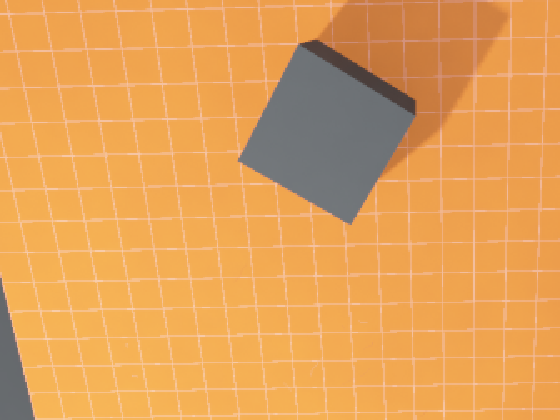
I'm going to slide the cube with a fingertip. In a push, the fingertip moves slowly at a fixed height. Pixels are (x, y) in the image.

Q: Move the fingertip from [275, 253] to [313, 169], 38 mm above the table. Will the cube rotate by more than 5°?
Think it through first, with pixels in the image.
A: In the image, it goes mostly up.
The center of mass is at [332, 128]. Projected to the push's height, it's at [330, 132].
The push's line passes through the center of mass.
Pushing up, through the center of mass, slides it with almost no turn.
Answer: No.
